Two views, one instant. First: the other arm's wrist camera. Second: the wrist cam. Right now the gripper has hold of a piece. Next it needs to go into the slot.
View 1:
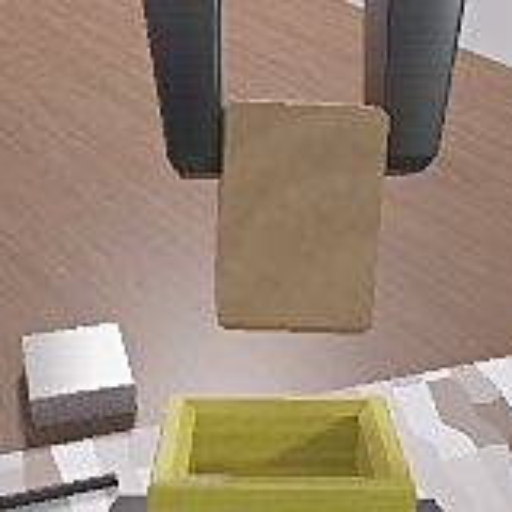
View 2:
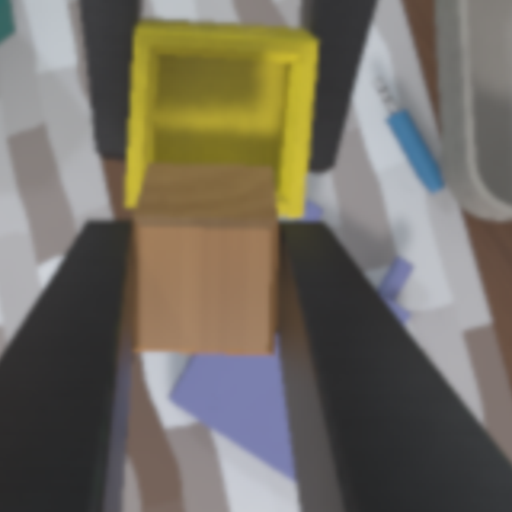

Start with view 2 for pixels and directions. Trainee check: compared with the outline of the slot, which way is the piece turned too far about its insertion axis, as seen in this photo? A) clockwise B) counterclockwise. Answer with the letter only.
B

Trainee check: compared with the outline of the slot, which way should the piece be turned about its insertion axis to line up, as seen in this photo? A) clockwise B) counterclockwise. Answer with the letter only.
A

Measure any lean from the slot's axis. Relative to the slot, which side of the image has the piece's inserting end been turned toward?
Right

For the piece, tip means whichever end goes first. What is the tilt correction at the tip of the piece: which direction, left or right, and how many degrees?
Left, 2°

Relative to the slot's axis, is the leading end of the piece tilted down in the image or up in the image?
Up

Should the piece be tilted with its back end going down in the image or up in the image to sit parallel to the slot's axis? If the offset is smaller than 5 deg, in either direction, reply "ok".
ok

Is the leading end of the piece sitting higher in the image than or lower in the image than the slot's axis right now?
Lower

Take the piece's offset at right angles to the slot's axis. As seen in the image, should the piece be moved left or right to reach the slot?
Right

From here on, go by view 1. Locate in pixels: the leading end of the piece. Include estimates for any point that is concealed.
(287, 317)

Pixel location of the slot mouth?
(279, 434)

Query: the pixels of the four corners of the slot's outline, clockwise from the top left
(195, 402), (359, 404), (377, 471), (185, 469)

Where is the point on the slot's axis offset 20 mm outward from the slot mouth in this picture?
(283, 249)

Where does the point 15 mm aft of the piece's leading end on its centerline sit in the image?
(295, 183)

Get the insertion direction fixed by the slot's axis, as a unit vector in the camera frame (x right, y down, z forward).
[0.00, 0.94, 0.33]

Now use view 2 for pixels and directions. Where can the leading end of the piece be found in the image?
(209, 221)

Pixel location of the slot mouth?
(220, 125)

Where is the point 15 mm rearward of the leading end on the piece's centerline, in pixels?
(206, 262)

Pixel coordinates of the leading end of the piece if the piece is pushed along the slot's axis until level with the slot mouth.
(207, 203)

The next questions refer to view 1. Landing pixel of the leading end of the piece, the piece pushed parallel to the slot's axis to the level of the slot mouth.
(285, 396)
